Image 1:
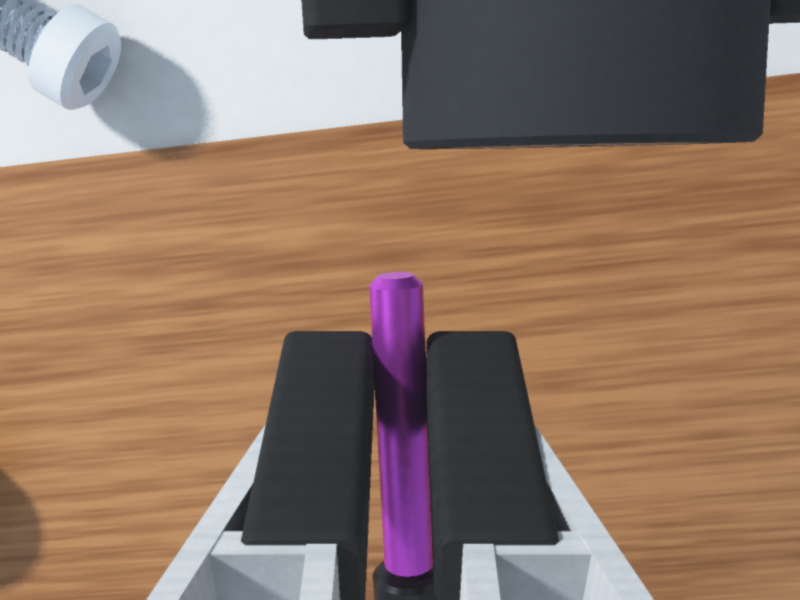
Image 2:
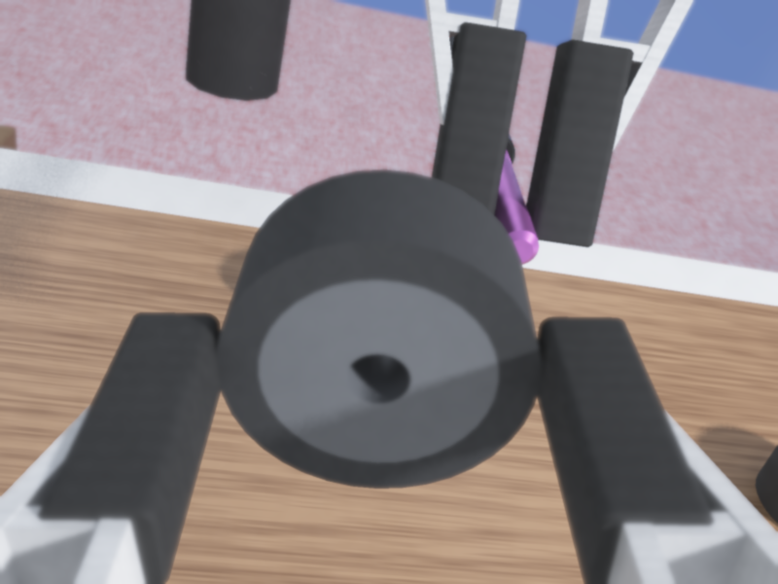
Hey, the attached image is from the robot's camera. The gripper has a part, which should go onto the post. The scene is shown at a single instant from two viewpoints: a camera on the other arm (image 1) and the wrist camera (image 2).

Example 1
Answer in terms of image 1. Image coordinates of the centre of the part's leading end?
(574, 145)
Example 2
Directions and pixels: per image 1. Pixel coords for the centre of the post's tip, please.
(395, 275)
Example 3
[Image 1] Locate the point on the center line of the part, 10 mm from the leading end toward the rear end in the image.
(576, 60)
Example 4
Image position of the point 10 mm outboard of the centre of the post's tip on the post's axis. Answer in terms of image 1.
(391, 193)
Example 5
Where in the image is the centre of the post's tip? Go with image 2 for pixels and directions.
(520, 251)
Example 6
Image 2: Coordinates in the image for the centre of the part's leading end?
(383, 294)
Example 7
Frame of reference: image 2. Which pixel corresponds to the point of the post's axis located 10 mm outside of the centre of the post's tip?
(529, 283)
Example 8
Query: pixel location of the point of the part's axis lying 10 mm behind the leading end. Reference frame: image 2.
(380, 336)
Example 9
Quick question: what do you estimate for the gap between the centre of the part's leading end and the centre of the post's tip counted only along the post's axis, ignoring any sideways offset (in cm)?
1.5
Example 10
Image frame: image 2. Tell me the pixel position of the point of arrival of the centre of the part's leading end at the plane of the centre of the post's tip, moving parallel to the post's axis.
(383, 246)
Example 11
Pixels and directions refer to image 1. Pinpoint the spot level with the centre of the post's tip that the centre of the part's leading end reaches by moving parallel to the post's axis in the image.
(574, 263)
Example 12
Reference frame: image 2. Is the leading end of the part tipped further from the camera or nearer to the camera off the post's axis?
nearer
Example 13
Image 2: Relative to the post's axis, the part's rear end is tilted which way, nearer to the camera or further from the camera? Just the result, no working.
further
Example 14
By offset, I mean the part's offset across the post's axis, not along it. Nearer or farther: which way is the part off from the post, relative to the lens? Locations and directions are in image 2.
Nearer
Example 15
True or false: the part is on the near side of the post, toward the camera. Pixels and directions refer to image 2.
True
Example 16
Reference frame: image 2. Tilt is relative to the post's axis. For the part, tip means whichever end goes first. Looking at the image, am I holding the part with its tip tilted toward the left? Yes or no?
No
